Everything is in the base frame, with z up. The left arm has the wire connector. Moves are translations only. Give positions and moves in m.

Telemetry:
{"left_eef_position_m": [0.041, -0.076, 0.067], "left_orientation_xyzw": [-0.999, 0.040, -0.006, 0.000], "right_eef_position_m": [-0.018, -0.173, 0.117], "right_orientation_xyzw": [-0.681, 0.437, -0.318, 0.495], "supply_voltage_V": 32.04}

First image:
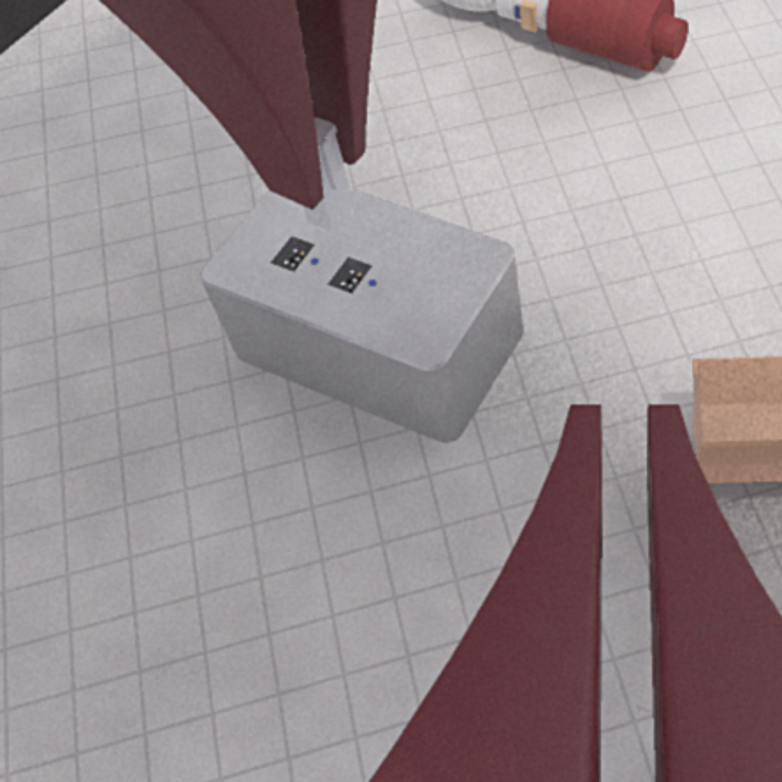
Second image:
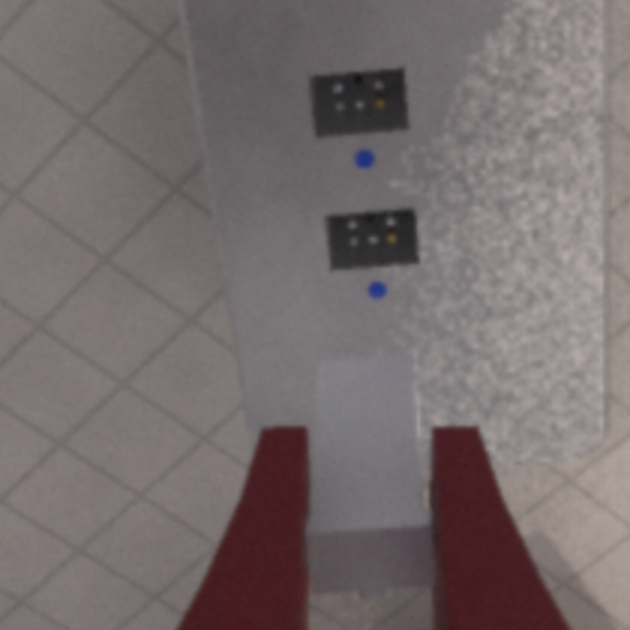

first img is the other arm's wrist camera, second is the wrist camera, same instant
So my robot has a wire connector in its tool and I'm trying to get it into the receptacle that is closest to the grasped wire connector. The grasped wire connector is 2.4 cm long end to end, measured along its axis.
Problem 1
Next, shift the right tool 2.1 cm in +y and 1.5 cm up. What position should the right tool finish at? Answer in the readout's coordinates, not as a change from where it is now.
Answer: [-0.018, -0.152, 0.132]

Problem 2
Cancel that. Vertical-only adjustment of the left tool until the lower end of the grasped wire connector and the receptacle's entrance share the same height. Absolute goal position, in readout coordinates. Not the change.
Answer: [0.041, -0.076, 0.044]

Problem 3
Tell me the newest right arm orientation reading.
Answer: [-0.681, 0.437, -0.318, 0.495]
